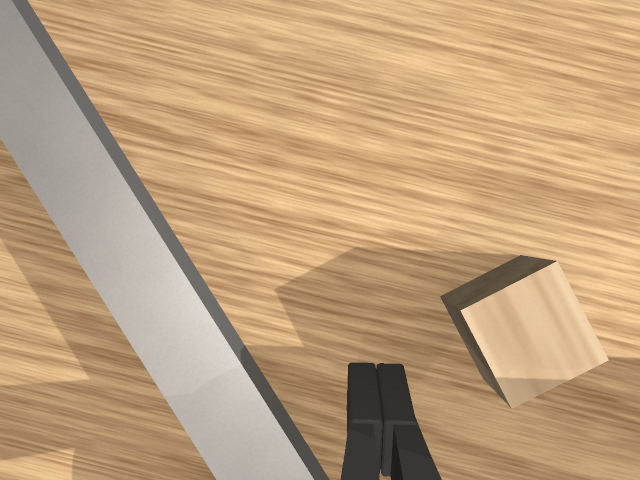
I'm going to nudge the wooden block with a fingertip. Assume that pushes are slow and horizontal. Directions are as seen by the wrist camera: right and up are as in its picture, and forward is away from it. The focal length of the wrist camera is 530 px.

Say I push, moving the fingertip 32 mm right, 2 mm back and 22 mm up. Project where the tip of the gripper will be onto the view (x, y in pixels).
[484, 313]

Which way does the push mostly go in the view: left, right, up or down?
right

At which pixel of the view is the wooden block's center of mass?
[516, 325]

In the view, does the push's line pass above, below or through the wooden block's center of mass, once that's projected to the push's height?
Above it

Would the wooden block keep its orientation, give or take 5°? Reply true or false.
false
